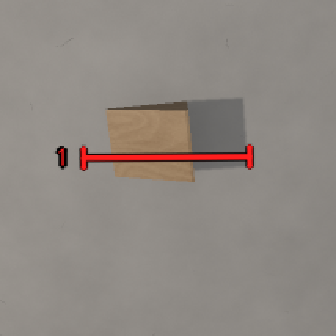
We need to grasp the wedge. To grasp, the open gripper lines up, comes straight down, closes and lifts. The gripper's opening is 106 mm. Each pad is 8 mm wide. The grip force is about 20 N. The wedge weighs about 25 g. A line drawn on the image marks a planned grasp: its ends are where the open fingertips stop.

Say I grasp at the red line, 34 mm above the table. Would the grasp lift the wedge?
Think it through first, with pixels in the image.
Open fingertips: [83, 158] and [249, 156]
Way in: clear.
Between the pads: nothing. They close 7 mm short of it.
Answer: No.
